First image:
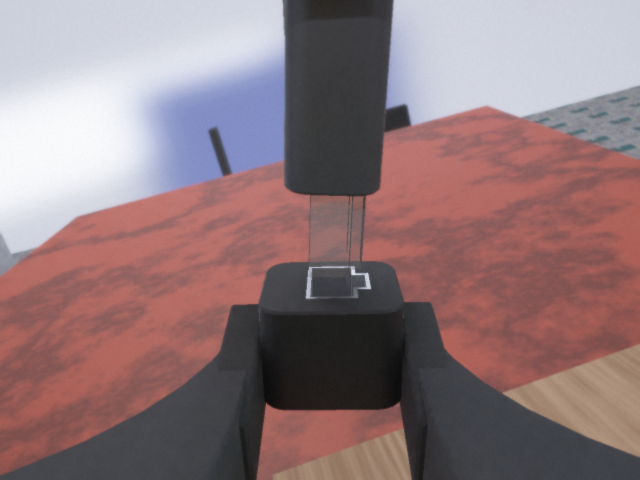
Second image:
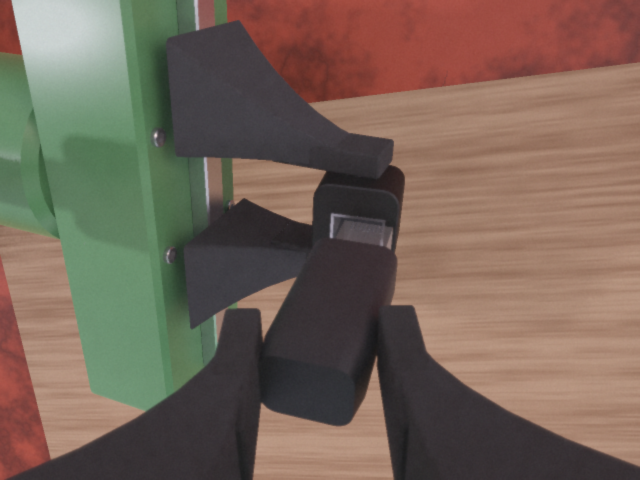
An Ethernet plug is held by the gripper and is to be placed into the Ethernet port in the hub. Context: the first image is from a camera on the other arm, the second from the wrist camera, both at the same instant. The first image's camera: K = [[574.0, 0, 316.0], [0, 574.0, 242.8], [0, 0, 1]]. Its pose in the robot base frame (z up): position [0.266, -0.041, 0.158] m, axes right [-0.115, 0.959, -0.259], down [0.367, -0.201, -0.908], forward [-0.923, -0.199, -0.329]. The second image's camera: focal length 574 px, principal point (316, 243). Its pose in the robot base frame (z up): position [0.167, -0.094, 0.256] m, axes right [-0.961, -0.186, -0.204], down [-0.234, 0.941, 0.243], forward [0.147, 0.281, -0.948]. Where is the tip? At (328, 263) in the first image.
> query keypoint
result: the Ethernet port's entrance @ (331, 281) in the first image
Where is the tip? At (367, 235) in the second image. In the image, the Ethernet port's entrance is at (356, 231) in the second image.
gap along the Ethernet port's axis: 2 mm

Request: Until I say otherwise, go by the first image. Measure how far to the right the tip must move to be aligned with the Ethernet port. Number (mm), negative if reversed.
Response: 1

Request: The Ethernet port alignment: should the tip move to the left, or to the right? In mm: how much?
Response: 1 mm right

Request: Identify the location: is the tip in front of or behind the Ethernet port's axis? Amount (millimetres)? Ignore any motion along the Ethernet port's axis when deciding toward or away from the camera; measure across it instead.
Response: 3 mm behind

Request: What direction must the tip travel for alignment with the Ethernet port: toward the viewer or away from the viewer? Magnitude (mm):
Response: 3 mm toward
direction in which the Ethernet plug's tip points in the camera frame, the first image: [-0.03, 0.92, 0.39]
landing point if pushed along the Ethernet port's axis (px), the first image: (328, 274)

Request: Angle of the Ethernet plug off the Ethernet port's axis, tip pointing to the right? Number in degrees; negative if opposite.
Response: -3

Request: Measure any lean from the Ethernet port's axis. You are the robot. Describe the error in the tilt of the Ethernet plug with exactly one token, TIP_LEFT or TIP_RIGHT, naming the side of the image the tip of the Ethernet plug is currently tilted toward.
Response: TIP_LEFT
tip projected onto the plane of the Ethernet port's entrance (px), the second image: (369, 231)
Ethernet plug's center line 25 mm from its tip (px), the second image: (343, 295)

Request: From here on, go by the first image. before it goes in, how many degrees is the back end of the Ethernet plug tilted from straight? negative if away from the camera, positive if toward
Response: +3°

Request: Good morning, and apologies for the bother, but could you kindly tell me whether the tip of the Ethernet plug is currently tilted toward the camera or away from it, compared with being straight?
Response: Away

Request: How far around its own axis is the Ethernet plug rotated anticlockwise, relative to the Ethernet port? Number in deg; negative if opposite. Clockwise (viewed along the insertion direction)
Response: 0
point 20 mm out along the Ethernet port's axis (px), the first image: (329, 163)
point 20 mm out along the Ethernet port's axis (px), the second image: (342, 273)
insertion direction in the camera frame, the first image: [0.02, 0.94, 0.34]

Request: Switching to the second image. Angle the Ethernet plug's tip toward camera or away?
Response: away
